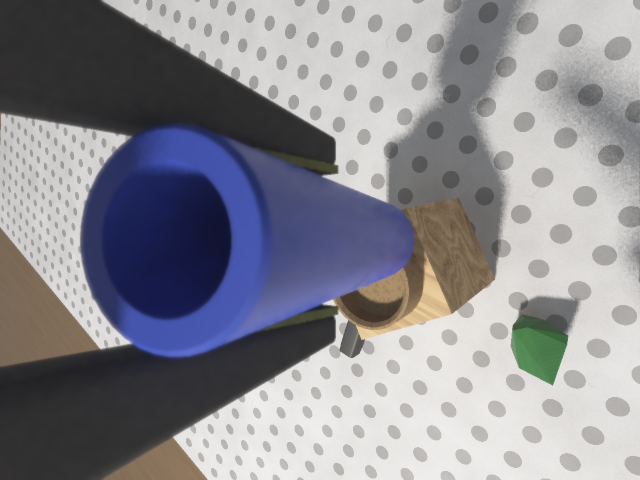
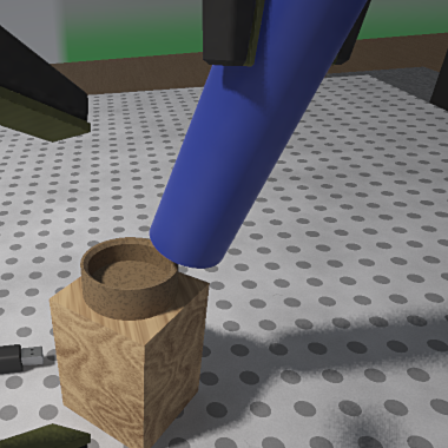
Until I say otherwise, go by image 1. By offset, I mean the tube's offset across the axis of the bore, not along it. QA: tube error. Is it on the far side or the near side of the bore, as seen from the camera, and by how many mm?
Near side, 16.8 mm

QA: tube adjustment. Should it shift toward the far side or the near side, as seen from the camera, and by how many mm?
Far side, 16.8 mm

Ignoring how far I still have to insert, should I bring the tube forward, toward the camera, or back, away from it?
I should bring it back.

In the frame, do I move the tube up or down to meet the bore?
down

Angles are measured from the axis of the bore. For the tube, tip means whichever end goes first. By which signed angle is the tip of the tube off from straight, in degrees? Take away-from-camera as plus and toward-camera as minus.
+18°

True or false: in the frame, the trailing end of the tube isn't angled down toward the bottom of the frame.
True
